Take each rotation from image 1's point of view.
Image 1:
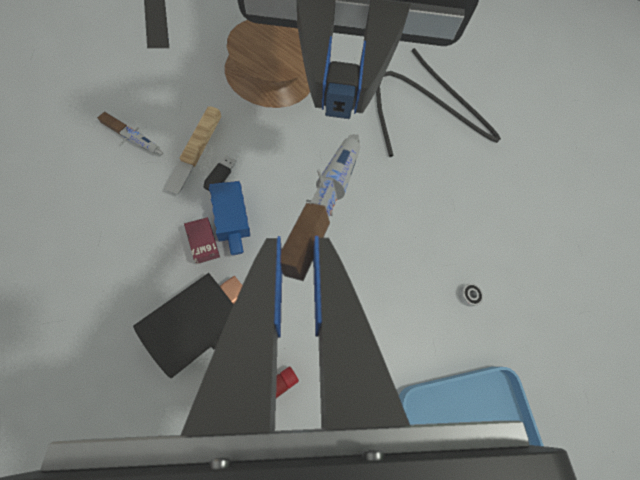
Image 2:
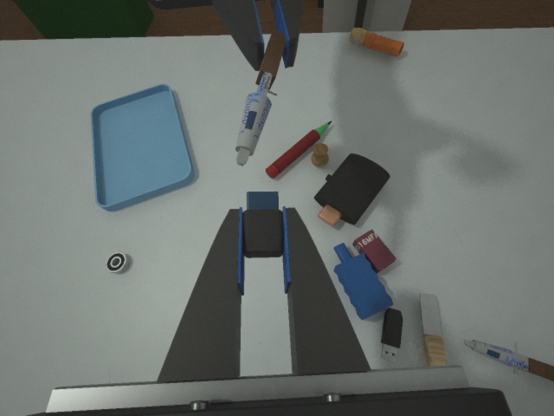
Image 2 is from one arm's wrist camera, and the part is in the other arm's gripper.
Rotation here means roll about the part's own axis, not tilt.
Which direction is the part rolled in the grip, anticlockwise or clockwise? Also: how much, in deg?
Anticlockwise, 17 degrees
